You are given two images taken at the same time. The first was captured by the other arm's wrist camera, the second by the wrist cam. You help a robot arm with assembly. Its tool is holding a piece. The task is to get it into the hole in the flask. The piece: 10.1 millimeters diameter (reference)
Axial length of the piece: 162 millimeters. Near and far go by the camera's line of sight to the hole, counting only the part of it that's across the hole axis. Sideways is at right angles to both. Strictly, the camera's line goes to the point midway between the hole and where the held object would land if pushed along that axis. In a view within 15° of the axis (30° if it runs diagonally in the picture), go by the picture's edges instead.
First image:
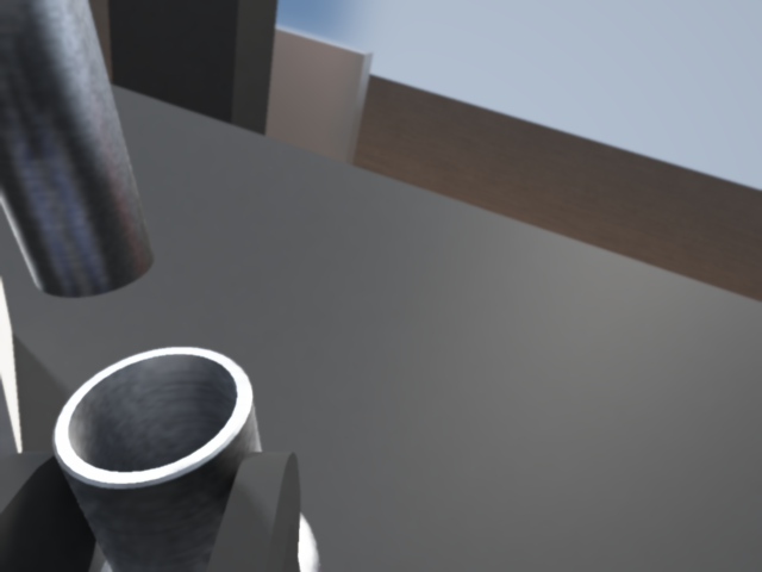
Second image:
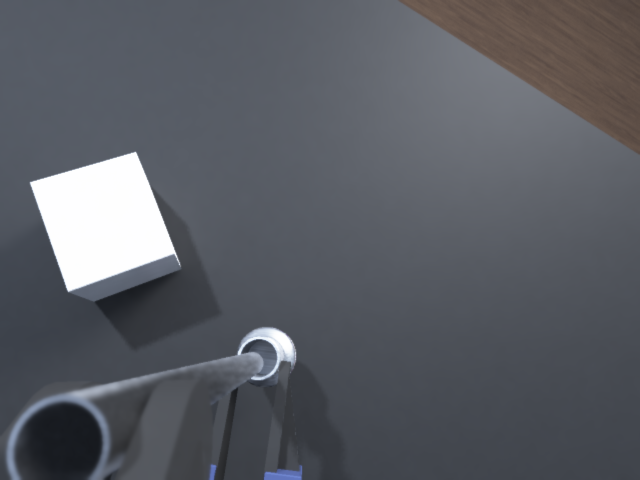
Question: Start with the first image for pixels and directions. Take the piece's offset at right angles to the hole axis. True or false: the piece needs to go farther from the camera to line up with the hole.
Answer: True

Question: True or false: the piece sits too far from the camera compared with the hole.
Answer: False

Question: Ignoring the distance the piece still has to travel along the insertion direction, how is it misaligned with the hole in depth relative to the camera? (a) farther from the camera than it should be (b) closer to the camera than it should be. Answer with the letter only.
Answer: b

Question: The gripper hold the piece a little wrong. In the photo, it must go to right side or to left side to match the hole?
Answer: Right side

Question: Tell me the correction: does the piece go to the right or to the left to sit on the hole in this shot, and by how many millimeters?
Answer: To the right, 1 millimeter

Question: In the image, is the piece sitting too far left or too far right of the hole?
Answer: Left
